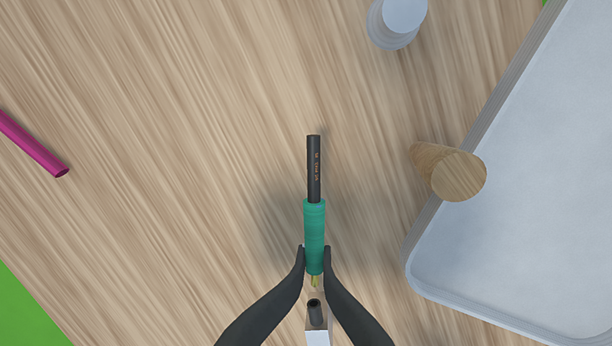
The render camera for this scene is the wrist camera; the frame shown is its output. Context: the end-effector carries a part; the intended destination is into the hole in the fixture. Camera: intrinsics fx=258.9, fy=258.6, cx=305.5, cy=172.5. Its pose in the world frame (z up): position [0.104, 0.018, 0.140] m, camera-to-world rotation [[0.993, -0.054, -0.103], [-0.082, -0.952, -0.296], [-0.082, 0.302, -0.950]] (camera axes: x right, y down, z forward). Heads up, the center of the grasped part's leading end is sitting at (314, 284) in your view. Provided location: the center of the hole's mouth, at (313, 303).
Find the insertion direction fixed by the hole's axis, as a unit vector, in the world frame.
[0.07, -1.00, 0.00]
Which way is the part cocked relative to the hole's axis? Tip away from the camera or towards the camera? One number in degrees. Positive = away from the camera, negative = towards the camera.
1
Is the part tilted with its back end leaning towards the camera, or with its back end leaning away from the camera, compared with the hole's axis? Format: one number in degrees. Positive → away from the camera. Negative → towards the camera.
-1
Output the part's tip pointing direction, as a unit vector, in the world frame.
[-0.06, -1.00, 0.01]
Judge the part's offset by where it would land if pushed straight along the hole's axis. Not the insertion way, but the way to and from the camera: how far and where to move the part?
4.0 mm closer to the camera
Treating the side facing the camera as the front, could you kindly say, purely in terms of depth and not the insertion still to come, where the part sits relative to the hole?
Behind it
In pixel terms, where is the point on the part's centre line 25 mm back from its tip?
(314, 246)
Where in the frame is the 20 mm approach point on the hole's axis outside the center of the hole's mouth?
(308, 273)
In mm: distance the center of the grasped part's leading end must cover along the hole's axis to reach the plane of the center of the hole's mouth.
8.9 mm
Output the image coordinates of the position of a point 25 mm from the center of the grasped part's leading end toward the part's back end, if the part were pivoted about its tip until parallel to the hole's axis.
(308, 246)
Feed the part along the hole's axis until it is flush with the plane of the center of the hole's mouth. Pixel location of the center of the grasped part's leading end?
(316, 297)
